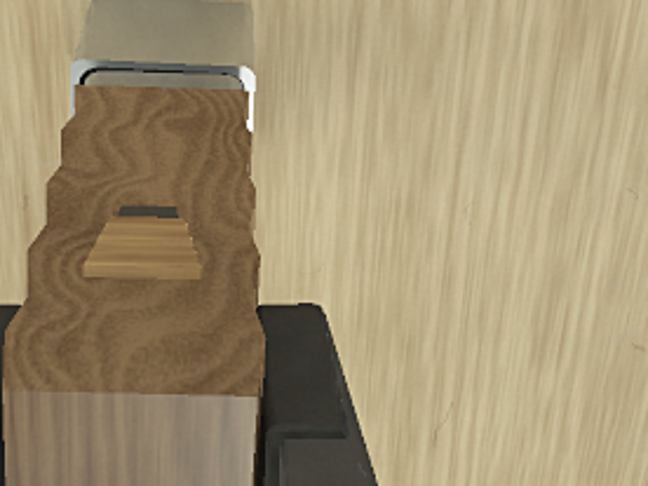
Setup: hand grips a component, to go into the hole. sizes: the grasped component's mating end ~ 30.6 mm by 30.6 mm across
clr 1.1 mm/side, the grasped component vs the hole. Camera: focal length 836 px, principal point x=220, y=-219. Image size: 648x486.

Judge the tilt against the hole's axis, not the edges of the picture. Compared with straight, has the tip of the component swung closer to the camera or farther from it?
farther
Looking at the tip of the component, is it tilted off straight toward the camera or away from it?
Away
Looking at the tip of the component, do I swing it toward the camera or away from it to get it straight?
Toward
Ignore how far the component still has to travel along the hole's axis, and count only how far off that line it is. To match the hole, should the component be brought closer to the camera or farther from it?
Farther
